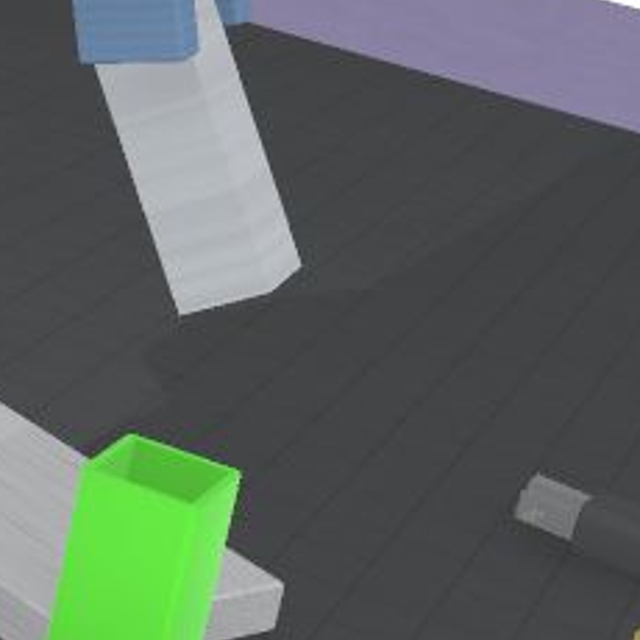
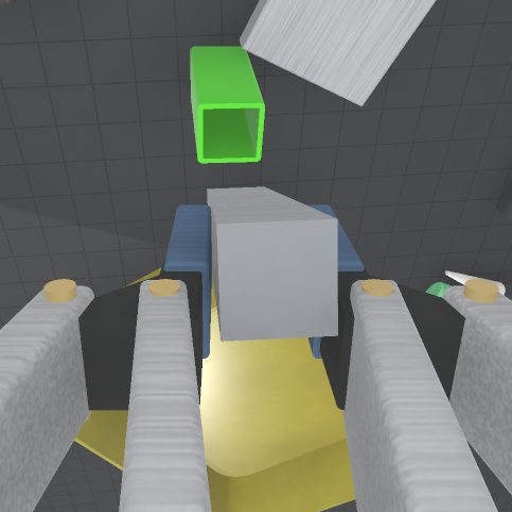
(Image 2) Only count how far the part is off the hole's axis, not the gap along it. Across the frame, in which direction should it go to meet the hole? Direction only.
right
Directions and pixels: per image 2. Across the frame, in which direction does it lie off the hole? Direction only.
left
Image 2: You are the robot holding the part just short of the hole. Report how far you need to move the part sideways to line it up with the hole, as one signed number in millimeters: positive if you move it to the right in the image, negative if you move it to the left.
+3.2 mm
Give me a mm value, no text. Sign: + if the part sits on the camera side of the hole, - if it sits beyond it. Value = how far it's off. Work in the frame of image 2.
-6.8
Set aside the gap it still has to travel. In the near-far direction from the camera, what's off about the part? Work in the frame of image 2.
It's too far from the camera.
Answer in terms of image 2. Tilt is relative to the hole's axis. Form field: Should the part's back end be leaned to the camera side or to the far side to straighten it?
The back end should be leaned 31° to the far side.
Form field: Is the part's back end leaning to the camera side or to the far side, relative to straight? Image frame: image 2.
The back end leans 31° to the camera side.
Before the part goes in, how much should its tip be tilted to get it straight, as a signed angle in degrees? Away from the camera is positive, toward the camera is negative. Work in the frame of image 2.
-31°
